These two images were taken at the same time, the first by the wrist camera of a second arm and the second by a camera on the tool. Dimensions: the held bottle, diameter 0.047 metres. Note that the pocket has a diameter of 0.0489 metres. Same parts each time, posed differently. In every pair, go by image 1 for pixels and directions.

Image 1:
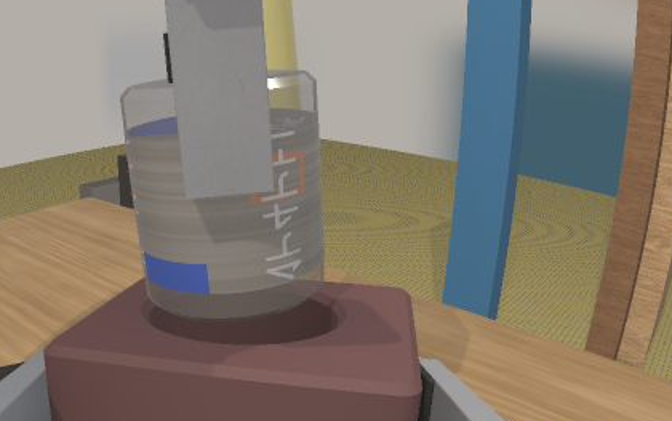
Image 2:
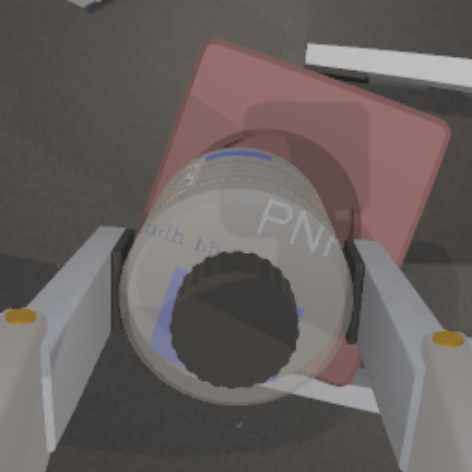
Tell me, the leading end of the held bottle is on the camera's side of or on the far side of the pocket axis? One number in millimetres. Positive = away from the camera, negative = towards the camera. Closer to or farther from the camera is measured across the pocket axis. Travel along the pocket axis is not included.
6.3
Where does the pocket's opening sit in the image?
(243, 307)
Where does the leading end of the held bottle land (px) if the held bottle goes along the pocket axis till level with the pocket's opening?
(235, 299)
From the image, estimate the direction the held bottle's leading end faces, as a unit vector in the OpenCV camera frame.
[0.07, 0.90, 0.43]

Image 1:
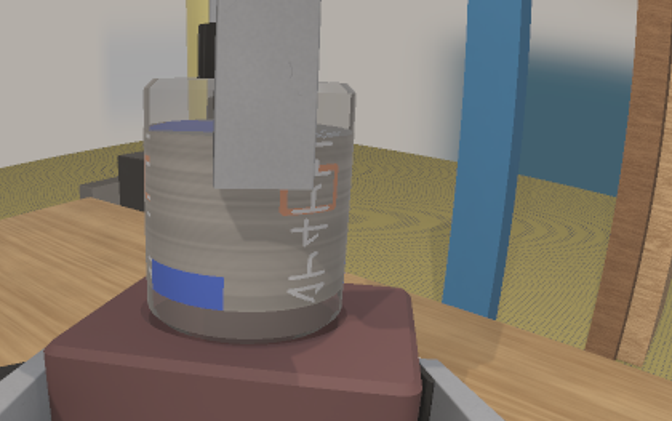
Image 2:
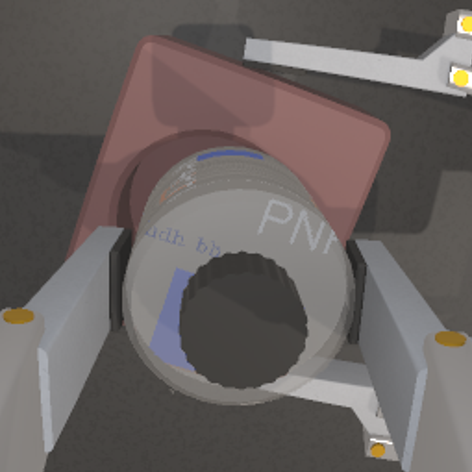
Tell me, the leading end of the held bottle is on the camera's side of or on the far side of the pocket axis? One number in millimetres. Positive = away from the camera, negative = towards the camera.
-7.1
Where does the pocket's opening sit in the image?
(243, 307)
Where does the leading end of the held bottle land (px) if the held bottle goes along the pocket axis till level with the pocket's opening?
(244, 316)
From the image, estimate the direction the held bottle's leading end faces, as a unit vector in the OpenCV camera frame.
[-0.03, 0.93, 0.38]

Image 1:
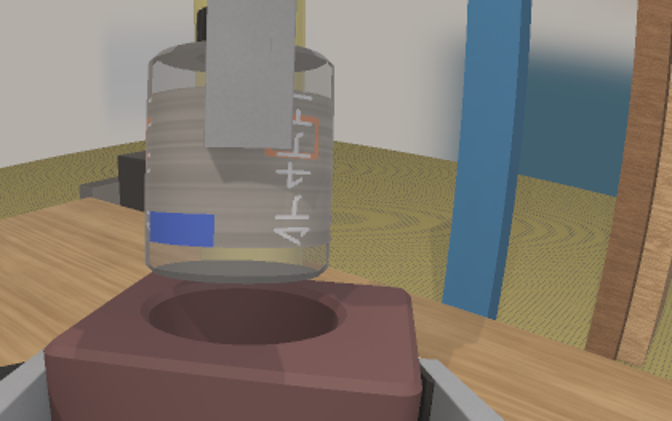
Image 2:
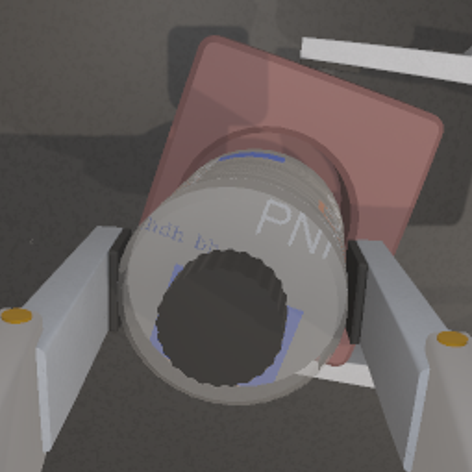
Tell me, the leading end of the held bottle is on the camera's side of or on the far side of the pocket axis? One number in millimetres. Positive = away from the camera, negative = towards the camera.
2.6
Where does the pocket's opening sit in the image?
(243, 307)
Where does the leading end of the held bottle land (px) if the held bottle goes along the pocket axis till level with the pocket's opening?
(236, 304)
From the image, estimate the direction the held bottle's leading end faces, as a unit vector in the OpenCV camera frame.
[-0.02, 0.98, 0.20]

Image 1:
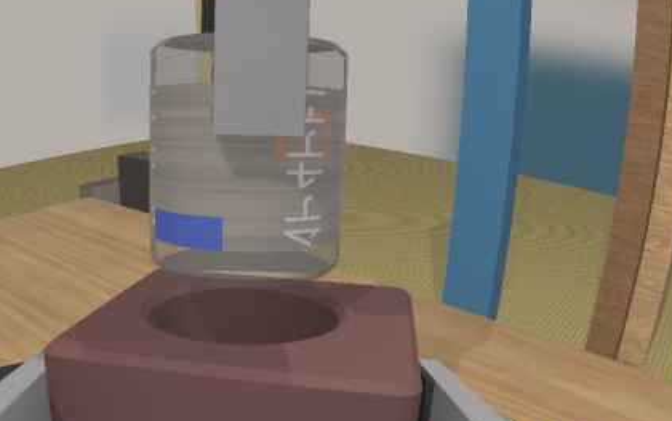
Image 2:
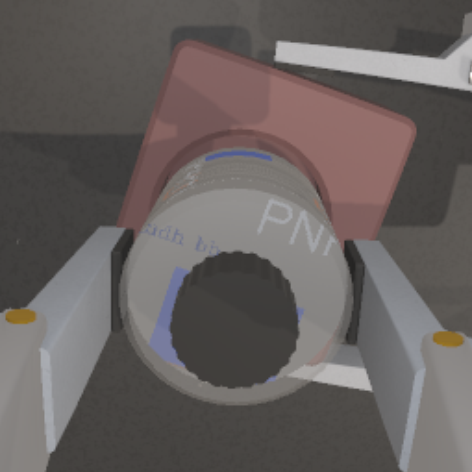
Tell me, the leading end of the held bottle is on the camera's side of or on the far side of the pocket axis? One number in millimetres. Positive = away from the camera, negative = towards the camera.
0.0
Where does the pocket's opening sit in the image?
(243, 307)
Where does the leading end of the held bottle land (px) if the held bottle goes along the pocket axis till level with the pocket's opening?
(243, 307)
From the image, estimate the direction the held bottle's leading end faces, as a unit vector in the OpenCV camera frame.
[-0.02, 0.95, 0.31]
